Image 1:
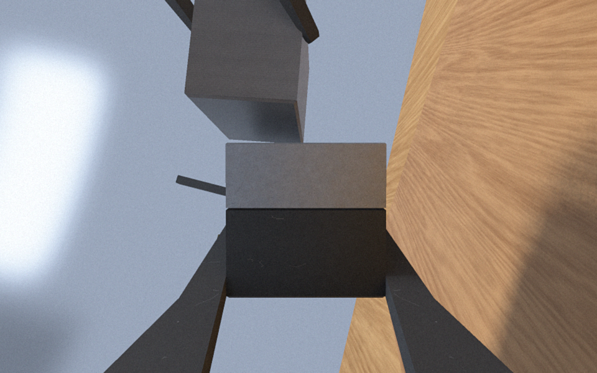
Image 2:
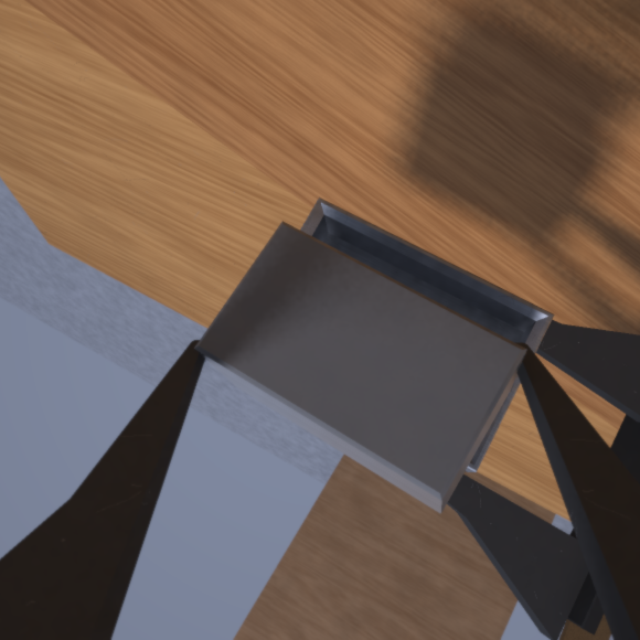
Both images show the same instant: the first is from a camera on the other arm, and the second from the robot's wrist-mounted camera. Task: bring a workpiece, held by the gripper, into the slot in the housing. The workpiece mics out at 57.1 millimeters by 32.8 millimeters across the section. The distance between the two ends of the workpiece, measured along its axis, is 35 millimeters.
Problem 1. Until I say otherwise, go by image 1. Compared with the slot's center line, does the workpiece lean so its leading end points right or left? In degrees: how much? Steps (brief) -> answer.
Leading end at (255, 125)
30 mm back along its center line: (262, 45)
If it were straight, that would be at (254, 40)
The difference has a component of 7.0 px right
At about 2.78 px/mm, that's 7.0 / 2.78 = 2.5 mm
Its rear end leans asin(2.5 / 30) = 5° that way, so its leading end points left
So: left, 5°

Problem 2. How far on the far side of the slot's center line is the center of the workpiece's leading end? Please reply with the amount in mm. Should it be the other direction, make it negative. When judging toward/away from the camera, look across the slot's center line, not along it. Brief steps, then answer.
Leading end at (255, 125), slot at (304, 150)
Gap along the axis ≈ 8.9 mm
Pushed straight in, it lands at (255, 149)
Its miss has a component of 0.3 px toward the camera
Scale that way ≈ 0.18 px/mm
Offset = 0.3 / 0.18 = 1.7 mm
So: -1.7

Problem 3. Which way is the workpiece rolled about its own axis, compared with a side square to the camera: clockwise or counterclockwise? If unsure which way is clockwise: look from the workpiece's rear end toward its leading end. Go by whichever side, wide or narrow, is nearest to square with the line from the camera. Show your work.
Across its leading end, its midline runs from (212, 122) to (298, 127)
Square to the camera, that would run from (211, 120) to (297, 129)
So it's rolled about 10° clockwise
So: clockwise

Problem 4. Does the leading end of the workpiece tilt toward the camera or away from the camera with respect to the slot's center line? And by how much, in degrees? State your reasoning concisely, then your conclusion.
Leading end at (255, 125)
30 mm back along its center line: (262, 45)
If it were straight, that would be at (254, 40)
The difference has a component of 3.5 px away from the camera
At about 0.93 px/mm, that's 3.5 / 0.93 = 3.8 mm
Its rear end leans asin(3.8 / 30) = 7° that way, so its leading end points toward the camera
So: toward, 7°

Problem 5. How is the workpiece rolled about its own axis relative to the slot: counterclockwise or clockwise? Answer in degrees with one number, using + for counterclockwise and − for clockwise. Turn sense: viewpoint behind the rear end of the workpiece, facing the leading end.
-3

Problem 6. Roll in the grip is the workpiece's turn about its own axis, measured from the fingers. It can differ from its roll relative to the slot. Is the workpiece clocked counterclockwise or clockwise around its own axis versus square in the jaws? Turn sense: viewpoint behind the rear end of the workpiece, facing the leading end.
clockwise
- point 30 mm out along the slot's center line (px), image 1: (304, 67)
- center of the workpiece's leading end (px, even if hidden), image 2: (370, 389)
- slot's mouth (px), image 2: (393, 327)
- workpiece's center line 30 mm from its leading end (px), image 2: (357, 354)
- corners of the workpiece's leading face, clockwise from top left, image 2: (310, 285), (505, 392), (439, 508), (242, 386)
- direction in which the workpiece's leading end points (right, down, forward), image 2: [0.12, 0.34, 0.93]
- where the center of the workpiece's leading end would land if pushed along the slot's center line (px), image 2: (370, 393)
